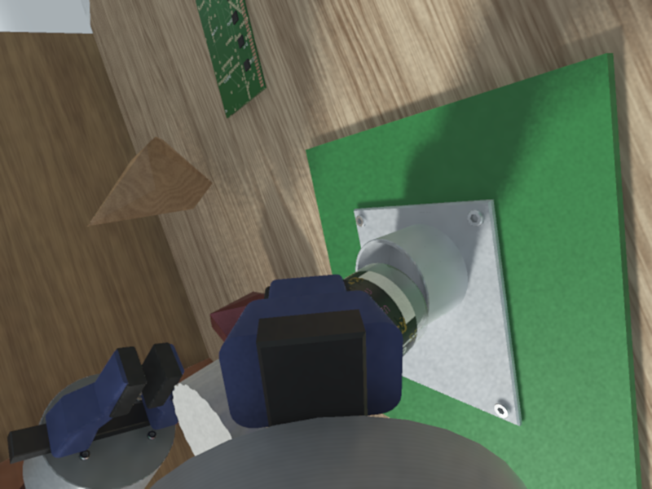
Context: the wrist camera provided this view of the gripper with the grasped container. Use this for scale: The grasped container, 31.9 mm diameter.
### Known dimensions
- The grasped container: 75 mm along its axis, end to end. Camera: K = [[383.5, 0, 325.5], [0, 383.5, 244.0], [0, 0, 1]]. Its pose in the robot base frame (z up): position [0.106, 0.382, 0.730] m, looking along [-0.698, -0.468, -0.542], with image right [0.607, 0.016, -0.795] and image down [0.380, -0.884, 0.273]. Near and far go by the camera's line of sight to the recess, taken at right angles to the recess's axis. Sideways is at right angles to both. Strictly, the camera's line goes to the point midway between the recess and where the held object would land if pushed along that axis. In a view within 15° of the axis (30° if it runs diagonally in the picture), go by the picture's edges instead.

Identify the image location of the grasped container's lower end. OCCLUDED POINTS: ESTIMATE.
[390, 302]
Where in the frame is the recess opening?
[388, 287]
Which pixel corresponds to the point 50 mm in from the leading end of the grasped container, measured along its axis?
[290, 380]
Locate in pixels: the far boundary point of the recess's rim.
[364, 299]
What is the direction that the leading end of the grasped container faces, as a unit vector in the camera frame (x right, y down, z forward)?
[0.66, -0.32, 0.68]
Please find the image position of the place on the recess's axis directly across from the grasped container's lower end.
[376, 292]
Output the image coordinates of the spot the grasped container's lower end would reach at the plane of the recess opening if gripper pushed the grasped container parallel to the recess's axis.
[402, 296]
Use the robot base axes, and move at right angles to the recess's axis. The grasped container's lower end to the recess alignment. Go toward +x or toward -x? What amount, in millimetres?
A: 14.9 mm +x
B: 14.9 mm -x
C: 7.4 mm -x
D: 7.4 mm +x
C
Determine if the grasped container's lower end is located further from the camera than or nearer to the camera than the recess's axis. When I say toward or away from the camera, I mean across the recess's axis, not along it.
nearer
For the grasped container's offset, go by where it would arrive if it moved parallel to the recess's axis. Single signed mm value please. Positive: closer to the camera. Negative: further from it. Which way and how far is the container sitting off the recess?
5.1
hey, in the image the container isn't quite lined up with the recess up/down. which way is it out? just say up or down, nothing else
down
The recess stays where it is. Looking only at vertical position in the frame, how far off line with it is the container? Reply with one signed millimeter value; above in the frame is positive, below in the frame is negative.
-5.4 mm
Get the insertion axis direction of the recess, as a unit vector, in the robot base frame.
[0.00, 0.00, -1.00]
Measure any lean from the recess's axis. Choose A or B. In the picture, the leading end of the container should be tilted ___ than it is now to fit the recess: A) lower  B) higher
A
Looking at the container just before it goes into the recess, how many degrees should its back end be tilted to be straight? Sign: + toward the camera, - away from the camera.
-9°
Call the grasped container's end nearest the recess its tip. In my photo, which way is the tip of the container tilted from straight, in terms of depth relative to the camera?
Away from the camera
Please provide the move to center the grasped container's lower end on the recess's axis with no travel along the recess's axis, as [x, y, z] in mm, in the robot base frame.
[-7.4, 0.0, 0.0]
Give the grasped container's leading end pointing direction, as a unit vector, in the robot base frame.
[-0.20, -0.02, -0.98]
